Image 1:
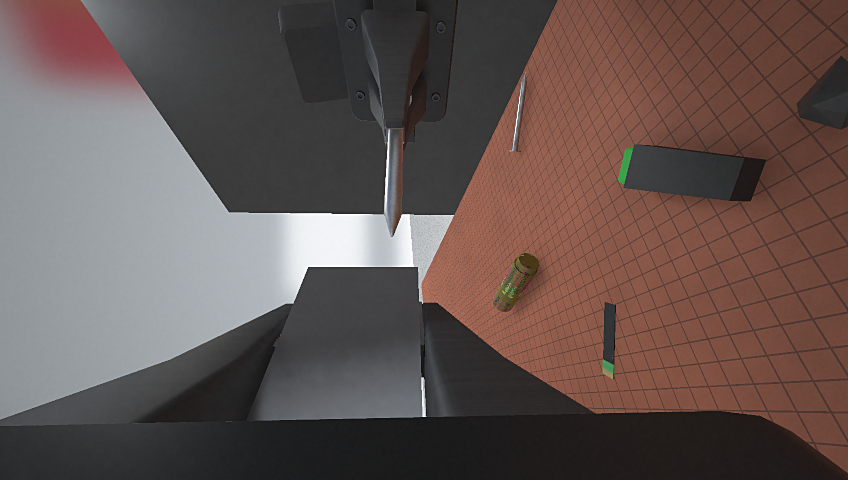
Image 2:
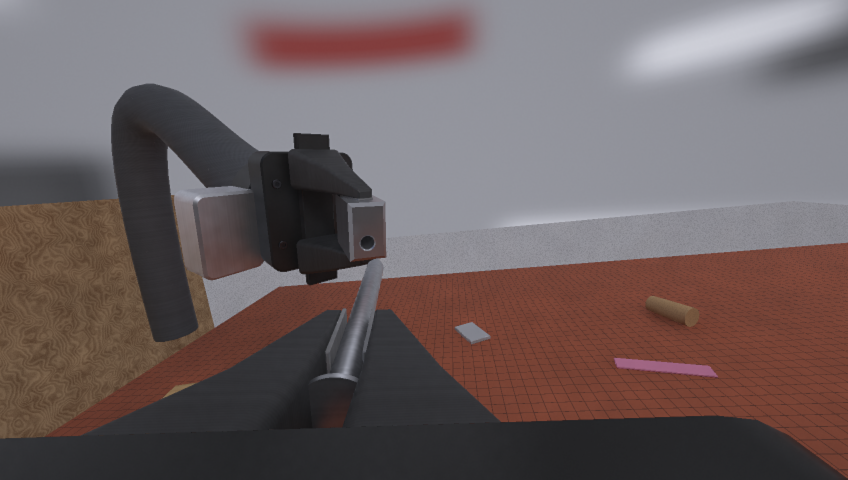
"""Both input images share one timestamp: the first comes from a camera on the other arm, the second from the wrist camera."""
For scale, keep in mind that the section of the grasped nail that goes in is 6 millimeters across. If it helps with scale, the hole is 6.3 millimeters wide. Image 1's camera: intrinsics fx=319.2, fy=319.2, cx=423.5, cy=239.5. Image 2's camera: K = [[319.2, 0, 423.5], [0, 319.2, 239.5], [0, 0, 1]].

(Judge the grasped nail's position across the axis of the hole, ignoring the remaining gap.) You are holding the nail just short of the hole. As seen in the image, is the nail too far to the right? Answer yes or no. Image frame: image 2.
No

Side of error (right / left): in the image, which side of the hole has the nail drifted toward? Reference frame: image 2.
Left

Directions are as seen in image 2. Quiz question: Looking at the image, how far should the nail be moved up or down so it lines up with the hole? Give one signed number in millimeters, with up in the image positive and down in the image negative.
+0.8 mm

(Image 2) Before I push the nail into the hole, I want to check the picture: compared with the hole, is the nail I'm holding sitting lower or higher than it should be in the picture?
lower

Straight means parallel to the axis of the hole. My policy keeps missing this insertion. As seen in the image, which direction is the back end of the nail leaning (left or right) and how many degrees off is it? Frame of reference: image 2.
Left, 20 degrees

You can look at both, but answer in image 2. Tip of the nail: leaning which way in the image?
Right

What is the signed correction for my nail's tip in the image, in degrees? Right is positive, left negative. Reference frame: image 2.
-20°
